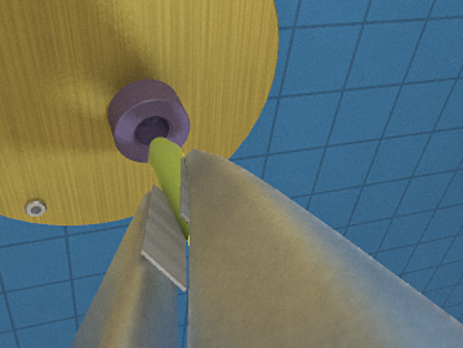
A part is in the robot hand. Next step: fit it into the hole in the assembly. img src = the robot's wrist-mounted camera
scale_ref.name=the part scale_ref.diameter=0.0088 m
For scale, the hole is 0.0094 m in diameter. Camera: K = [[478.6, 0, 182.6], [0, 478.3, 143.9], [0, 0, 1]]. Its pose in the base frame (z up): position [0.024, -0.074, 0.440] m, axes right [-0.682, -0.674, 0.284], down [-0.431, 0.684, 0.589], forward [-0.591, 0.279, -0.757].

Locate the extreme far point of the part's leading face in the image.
(161, 152)
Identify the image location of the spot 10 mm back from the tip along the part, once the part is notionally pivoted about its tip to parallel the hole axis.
(169, 169)
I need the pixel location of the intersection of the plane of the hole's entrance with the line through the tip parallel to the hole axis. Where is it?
(153, 132)
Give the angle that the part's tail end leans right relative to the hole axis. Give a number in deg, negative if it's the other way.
+4
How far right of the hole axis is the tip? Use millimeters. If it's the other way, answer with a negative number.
0
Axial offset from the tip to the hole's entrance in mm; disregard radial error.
6 mm
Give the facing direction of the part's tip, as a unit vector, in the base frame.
[0.00, 0.07, -1.00]
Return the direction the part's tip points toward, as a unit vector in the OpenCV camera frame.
[-0.33, -0.54, 0.77]
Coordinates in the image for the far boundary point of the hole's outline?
(158, 145)
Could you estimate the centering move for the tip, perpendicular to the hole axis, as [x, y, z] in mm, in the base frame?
[-0.1, 0.2, 0.0]
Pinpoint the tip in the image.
(158, 145)
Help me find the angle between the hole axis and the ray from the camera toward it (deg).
38
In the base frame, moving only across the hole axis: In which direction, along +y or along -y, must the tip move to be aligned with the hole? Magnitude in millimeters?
0 mm
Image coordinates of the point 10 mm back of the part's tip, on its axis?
(171, 167)
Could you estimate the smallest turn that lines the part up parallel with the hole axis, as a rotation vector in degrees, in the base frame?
[-4, 0, 0]
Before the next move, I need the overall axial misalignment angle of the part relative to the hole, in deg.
4
